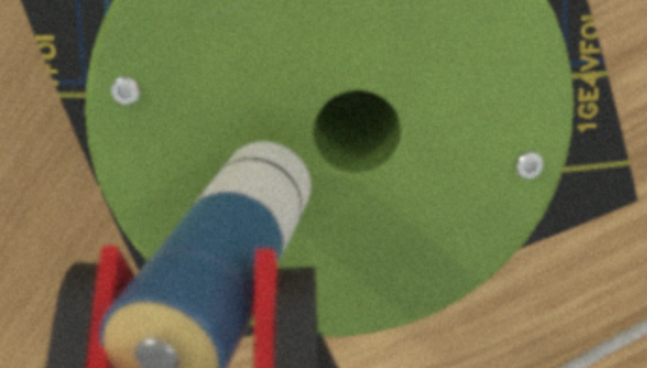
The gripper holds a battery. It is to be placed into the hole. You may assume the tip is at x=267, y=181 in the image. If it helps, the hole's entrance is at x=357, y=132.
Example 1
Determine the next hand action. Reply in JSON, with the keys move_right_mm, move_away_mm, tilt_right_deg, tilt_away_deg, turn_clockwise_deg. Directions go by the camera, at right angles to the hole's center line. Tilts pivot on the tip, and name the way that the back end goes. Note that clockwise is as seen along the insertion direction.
{"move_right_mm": 15.0, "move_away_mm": -5.6, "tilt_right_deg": 10, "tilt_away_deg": 0, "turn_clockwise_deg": 0}

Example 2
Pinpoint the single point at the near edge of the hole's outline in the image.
x=357, y=90

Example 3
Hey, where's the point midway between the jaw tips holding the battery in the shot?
x=197, y=274

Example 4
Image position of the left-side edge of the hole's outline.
x=313, y=132

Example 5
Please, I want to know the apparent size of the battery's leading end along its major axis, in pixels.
88 px

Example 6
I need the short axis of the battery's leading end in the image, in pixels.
77 px

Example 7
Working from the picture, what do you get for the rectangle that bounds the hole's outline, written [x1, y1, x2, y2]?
[313, 90, 400, 172]

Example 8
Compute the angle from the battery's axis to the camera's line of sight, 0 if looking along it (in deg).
26°

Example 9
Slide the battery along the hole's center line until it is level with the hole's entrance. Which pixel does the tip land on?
x=270, y=163

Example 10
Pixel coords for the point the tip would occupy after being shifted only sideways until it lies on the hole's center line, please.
x=360, y=149

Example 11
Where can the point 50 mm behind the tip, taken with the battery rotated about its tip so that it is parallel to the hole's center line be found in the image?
x=243, y=363
